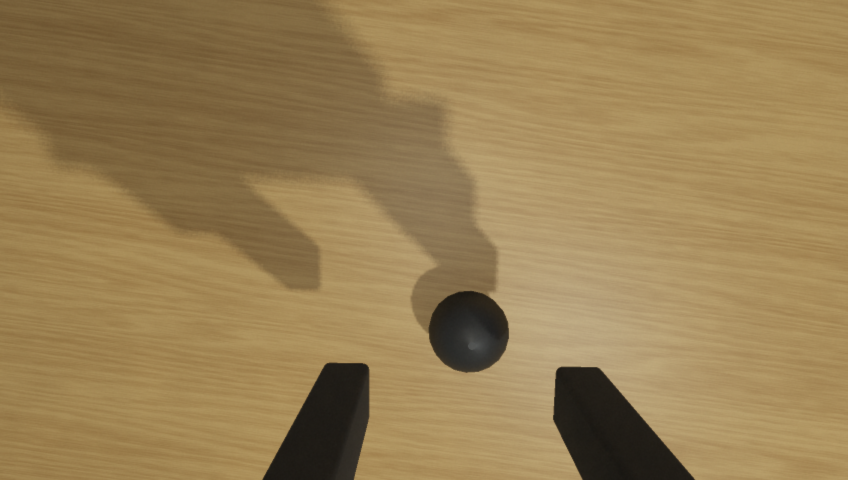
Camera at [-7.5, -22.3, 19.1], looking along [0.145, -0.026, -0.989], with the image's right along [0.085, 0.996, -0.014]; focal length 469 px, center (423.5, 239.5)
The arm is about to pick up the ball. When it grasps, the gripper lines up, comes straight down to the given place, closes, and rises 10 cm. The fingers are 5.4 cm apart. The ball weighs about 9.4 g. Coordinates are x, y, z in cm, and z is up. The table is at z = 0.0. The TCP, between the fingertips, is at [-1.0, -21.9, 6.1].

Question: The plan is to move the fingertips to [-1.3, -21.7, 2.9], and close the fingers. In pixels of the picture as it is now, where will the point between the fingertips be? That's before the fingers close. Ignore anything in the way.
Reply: [459, 344]

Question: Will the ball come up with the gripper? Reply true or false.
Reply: false

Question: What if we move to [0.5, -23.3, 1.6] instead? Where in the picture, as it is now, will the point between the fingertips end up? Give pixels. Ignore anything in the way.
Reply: [421, 378]

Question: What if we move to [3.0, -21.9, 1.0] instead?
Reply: [460, 425]
